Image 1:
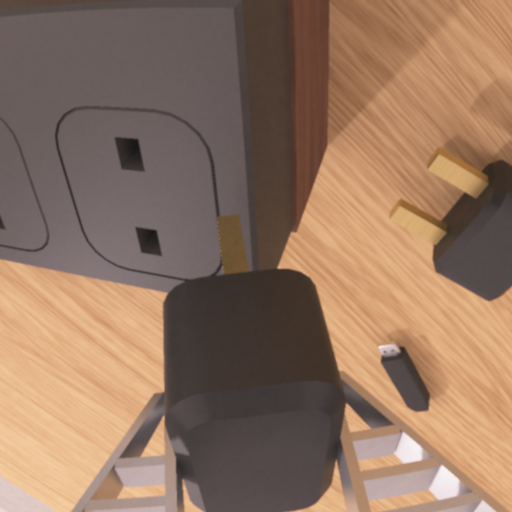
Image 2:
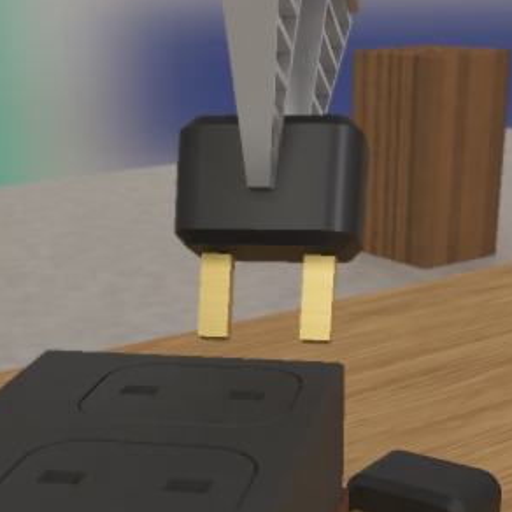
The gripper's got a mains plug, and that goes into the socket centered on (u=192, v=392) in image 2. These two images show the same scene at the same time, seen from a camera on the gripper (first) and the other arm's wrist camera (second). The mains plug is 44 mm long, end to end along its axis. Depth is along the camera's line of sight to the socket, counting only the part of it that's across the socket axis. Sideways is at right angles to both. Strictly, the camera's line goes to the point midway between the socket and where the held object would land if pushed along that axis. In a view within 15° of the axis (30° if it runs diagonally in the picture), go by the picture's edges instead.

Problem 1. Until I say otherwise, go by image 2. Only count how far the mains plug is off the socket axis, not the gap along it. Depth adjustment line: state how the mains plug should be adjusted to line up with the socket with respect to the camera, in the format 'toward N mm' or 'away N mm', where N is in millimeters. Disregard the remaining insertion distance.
toward 17.3 mm

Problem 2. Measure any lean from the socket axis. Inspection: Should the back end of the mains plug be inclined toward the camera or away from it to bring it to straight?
The back end should be inclined 23° toward the camera.

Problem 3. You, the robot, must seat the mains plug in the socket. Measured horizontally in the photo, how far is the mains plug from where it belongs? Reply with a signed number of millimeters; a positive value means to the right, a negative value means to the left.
+15.3 mm

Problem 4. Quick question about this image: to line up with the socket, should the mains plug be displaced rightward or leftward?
It should be displaced leftward.

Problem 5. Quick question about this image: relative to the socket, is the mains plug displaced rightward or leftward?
It's displaced rightward.

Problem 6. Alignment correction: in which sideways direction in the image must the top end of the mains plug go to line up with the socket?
Left
